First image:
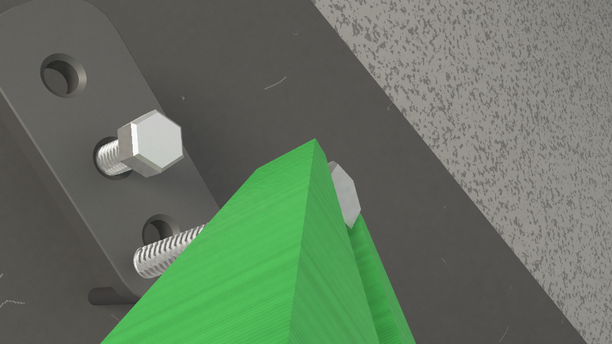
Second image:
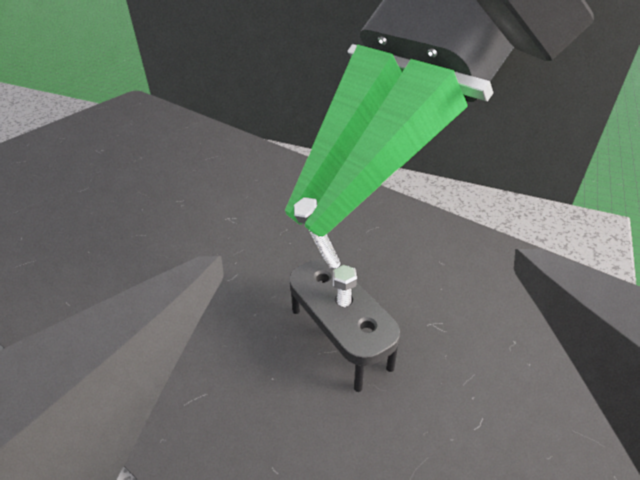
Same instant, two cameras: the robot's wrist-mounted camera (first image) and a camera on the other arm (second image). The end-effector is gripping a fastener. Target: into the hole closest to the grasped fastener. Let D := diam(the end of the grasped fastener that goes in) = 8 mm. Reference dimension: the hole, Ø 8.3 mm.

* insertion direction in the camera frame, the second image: [0.00, 0.75, 0.66]
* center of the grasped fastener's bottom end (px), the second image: [333, 264]
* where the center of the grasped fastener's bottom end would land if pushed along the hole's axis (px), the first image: [136, 264]
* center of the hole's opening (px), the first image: [161, 235]

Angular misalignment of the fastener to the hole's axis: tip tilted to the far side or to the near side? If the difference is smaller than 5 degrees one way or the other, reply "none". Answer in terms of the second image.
far side

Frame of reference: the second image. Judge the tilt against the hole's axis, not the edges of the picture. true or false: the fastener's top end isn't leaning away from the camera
true

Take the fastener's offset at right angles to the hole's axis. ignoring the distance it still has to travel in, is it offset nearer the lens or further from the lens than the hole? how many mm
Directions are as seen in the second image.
further from the lens, 7.1 mm

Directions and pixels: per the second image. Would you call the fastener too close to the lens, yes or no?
No
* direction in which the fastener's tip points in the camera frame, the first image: [-0.84, 0.32, 0.44]
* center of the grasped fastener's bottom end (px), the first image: [144, 263]

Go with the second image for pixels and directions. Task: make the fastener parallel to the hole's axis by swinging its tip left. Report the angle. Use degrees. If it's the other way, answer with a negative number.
17

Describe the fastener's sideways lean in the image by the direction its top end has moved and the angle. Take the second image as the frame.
Left, 17°
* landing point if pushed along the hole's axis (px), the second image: [333, 268]
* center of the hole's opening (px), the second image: [322, 276]
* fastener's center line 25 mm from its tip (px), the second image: [321, 240]
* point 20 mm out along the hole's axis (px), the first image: [206, 227]
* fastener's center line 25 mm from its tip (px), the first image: [226, 234]

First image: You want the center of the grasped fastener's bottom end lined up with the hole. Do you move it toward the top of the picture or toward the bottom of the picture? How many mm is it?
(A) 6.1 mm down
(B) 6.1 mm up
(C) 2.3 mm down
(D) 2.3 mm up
B

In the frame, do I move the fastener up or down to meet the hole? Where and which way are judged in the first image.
up

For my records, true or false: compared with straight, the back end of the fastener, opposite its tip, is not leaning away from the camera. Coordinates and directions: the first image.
False
